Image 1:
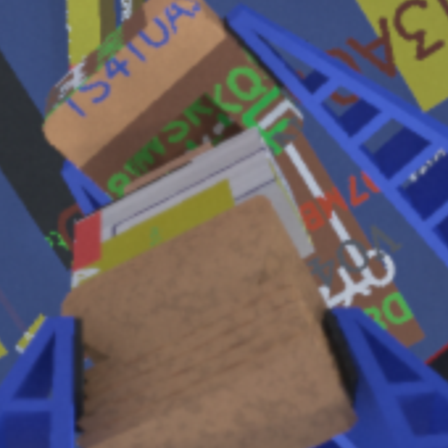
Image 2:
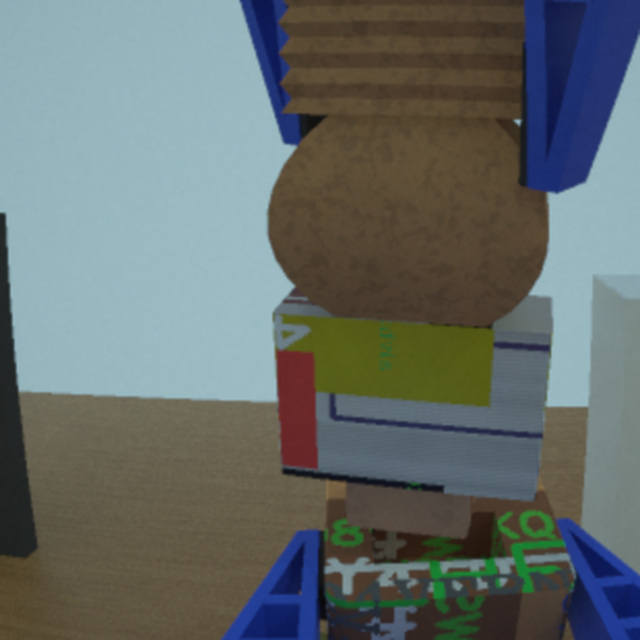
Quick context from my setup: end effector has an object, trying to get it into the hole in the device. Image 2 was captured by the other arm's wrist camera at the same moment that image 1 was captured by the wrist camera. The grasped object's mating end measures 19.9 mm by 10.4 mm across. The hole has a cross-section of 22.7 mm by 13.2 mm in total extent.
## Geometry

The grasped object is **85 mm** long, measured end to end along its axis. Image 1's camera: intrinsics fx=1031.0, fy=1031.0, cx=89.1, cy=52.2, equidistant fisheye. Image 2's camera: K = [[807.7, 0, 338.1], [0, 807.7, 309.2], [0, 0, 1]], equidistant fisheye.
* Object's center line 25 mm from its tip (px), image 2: (415, 382)
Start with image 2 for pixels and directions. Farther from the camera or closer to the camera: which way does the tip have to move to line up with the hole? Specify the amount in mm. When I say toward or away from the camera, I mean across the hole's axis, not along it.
2.6 mm farther
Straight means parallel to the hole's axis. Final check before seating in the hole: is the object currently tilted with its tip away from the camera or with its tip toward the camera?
It is tilted with its tip 2° toward the camera.
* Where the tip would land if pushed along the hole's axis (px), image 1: (175, 169)
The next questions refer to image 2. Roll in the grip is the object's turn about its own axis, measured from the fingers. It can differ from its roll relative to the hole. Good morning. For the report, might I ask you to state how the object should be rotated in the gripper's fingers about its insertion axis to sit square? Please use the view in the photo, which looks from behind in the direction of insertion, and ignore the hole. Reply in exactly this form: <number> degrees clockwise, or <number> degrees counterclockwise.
29 degrees clockwise
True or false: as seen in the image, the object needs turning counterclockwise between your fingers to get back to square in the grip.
False
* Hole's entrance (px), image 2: (436, 537)
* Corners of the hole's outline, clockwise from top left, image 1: (125, 162), (205, 91), (247, 133), (167, 202)
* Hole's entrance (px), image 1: (186, 148)
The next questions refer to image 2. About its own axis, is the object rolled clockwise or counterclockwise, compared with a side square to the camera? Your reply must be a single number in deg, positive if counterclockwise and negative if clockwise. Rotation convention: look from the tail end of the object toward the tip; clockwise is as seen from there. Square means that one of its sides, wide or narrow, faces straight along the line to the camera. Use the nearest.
-8
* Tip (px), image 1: (178, 182)
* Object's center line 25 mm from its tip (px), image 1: (187, 238)
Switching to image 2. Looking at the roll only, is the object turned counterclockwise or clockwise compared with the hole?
Clockwise
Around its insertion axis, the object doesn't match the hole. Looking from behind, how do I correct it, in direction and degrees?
Counter-clockwise by 14°
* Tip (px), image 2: (411, 515)
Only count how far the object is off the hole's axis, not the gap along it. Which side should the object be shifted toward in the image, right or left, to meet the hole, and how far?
Right, 4.5 mm
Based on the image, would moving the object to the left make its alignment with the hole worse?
Yes
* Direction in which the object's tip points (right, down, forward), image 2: [0.02, 0.93, 0.36]
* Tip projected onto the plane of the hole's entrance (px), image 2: (410, 545)
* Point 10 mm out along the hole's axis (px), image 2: (439, 491)
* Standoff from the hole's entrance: 6.7 mm
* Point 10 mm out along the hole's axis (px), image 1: (191, 168)
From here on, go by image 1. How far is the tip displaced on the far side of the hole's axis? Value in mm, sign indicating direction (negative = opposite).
4.2
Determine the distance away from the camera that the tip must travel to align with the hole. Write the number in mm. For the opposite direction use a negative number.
-4.2
